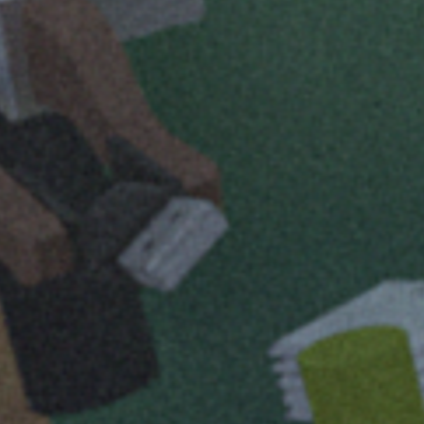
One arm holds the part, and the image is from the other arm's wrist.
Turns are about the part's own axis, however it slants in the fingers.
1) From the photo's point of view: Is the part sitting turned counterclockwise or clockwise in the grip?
counterclockwise

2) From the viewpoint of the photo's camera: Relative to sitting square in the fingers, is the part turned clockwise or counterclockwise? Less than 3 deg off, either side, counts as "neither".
counterclockwise

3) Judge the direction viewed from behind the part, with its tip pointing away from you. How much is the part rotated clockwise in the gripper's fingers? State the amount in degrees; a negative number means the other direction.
28.7
